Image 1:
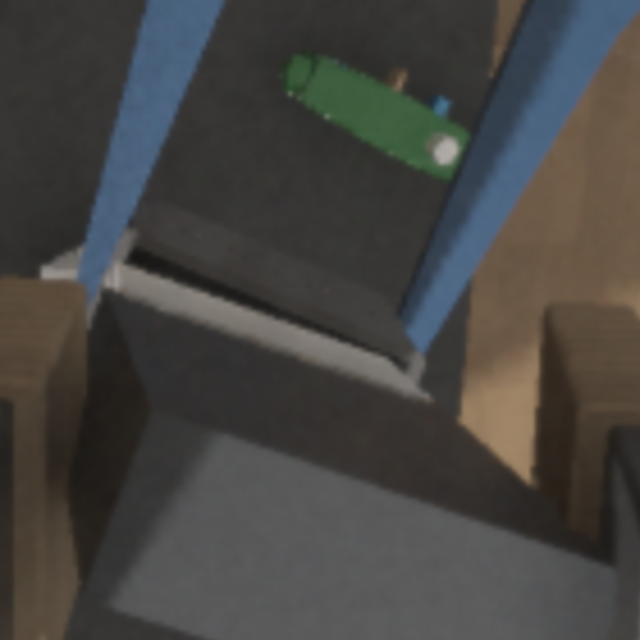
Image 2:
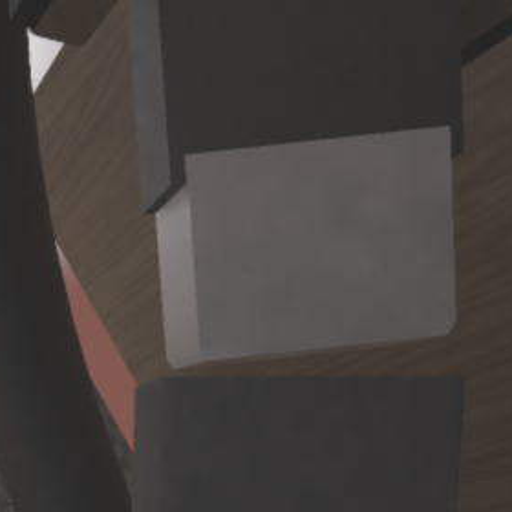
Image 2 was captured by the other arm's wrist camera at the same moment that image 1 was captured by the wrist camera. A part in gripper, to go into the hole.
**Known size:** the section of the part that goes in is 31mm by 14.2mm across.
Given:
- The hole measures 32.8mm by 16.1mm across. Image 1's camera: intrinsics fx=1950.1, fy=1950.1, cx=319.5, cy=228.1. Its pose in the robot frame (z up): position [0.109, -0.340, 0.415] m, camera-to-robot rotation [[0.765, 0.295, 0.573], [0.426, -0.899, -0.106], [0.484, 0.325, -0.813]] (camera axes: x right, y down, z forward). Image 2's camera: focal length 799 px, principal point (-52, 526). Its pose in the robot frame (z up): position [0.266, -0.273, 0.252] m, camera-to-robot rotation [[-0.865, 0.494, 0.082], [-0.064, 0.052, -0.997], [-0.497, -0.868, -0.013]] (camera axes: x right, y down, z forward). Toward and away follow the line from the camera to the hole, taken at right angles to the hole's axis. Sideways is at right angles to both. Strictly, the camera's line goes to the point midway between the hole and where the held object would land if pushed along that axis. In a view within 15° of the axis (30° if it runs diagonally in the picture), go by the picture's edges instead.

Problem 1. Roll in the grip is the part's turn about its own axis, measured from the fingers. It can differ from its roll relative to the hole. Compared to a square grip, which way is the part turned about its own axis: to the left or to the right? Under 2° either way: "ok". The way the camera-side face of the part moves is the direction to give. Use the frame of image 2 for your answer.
Left
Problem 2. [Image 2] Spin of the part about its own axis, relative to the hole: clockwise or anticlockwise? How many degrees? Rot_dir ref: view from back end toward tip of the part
Anticlockwise, 3°
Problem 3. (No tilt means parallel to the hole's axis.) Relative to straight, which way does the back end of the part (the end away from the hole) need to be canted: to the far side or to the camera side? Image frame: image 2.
Far side
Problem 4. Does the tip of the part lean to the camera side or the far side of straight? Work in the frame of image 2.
It leans to the far side, by 4°.
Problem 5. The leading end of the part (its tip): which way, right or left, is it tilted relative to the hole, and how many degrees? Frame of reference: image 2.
Right, 5°
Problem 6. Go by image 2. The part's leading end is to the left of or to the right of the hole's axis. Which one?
Right
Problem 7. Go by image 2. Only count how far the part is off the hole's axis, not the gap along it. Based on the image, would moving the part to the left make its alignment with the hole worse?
No
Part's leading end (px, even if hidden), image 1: (226, 371)
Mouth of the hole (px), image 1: (242, 372)
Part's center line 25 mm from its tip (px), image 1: (257, 420)
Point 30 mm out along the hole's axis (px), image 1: (247, 426)
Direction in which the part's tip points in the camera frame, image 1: [-0.16, -0.11, 0.98]
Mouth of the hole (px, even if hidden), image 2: (285, 382)
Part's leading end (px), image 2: (301, 353)
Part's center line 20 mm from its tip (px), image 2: (293, 192)
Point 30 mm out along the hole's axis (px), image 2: (295, 142)
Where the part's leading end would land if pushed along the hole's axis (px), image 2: (300, 382)
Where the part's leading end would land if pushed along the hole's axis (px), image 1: (226, 365)
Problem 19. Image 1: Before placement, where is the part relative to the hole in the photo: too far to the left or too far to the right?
It's too far to the left.
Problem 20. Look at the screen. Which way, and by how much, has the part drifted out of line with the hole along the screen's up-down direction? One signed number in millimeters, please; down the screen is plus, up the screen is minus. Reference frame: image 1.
-1 mm
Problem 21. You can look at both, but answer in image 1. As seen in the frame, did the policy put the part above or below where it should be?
Above
